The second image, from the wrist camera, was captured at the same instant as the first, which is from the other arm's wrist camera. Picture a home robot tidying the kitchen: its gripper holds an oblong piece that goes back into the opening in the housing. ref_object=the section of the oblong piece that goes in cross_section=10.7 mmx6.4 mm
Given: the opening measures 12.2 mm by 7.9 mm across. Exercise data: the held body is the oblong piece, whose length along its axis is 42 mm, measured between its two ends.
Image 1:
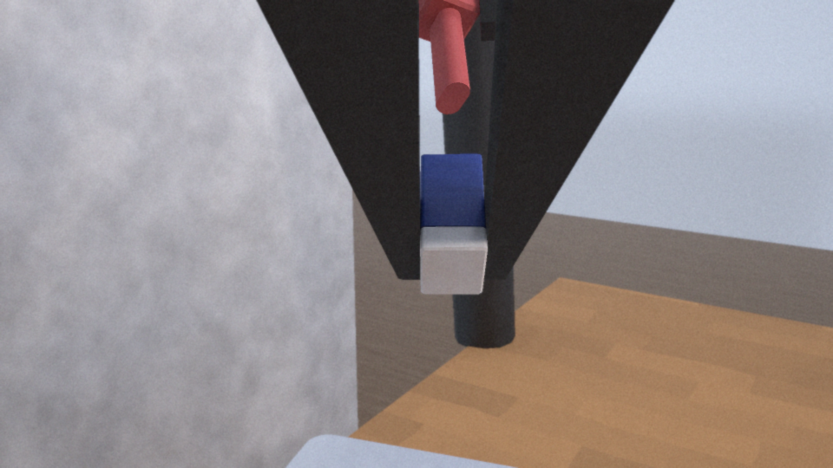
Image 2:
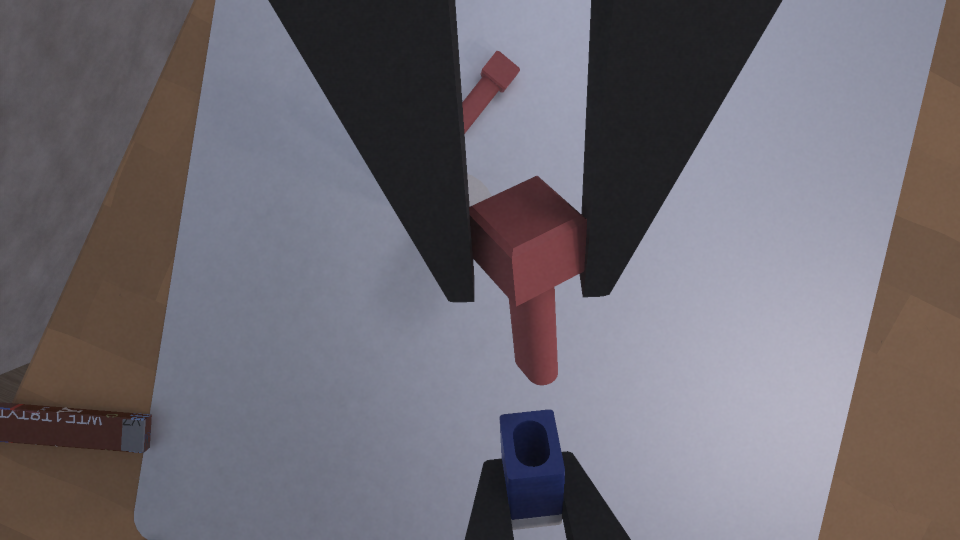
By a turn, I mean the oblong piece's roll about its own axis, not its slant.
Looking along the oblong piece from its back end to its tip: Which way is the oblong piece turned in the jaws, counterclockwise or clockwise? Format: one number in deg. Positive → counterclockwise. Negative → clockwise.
+30
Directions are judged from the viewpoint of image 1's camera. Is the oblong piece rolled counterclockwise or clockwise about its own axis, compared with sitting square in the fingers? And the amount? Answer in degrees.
Clockwise, 30°
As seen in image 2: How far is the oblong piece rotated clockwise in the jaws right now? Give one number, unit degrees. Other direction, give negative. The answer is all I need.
-30
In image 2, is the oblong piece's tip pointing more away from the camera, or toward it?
Away
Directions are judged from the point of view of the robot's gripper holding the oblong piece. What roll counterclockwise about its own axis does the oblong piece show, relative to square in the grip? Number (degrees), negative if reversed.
+30
